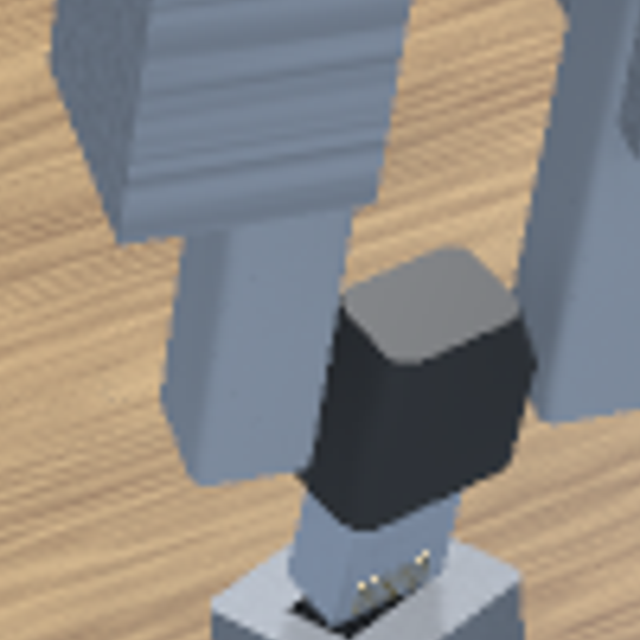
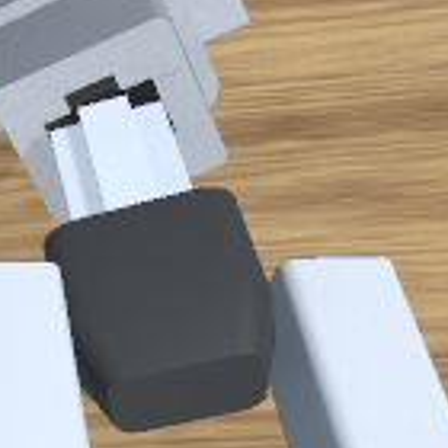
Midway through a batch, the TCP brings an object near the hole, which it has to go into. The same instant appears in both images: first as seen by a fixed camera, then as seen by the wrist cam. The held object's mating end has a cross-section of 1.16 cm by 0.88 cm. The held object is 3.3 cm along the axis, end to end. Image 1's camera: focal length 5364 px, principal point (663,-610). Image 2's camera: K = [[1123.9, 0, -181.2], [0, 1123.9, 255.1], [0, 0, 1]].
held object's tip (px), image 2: (109,135)
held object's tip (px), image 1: (363,576)

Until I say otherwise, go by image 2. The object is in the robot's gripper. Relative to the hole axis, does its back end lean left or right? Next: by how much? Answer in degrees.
right, 3°

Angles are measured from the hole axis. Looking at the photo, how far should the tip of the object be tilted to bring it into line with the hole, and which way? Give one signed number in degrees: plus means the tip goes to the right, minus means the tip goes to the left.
3°
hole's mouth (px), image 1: (365,589)

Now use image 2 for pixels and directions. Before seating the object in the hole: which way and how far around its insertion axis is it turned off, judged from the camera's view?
clockwise 11°

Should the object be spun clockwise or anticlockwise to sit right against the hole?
anticlockwise
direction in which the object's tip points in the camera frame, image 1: [-0.20, 0.80, 0.57]
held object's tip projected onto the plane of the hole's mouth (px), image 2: (107,129)
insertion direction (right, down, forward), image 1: [0.03, 0.91, 0.40]
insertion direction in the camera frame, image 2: [0.10, -0.57, 0.82]
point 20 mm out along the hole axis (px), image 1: (352,390)
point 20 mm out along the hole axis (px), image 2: (132,230)

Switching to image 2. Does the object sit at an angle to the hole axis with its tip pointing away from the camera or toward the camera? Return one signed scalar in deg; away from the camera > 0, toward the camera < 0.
-17

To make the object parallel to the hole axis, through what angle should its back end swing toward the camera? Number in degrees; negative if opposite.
17
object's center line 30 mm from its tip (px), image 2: (179,370)
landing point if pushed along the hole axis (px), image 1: (364,590)
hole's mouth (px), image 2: (109,128)
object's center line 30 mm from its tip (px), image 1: (425,326)
